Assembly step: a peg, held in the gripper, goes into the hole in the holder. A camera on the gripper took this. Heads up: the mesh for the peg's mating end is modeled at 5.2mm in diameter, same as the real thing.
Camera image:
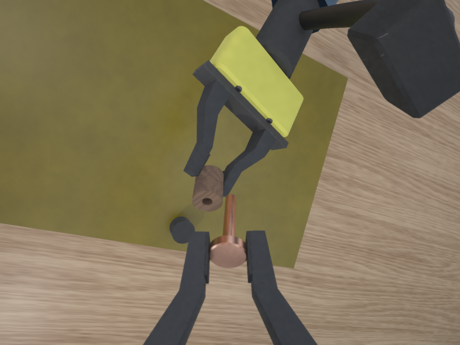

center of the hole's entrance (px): (207,202)
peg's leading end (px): (231,198)
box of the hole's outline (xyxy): [202, 198, 212, 205]
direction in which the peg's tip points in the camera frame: [0.04, -0.57, 0.82]
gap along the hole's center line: 19.8 mm
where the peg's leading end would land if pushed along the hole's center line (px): (231,170)
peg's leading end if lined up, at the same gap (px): (204,229)
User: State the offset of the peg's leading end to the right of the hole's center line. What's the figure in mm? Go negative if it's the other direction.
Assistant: 12.5
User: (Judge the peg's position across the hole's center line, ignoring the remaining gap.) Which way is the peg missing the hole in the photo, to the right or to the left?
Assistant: It's missing it to the right.
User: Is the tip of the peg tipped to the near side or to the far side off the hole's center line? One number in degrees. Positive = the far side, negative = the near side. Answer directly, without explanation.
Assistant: 7
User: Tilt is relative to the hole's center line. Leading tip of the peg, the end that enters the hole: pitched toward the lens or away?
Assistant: Away
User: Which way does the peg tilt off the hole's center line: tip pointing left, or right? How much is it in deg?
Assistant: right, 2 degrees
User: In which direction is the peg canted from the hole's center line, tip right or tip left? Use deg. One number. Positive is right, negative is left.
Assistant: 2
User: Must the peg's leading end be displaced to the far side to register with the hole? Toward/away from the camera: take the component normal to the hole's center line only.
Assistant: yes
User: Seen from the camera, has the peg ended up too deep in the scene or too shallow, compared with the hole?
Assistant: Too shallow
